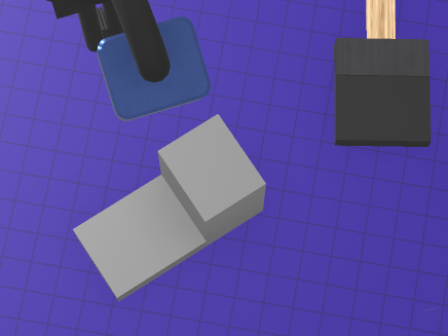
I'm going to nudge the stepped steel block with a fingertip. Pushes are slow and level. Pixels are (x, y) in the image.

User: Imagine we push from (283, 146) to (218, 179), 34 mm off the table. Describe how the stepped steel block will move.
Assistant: It slides along with almost no turn.
